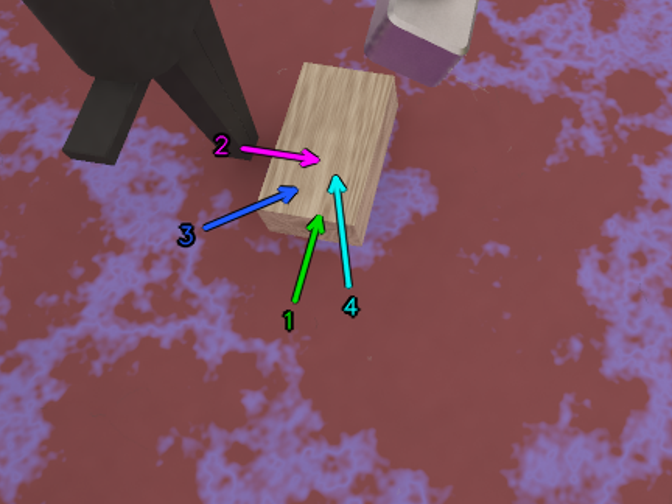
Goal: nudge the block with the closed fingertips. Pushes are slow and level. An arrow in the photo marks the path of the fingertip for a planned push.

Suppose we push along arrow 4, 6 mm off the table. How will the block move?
It slides along with almost no turn.
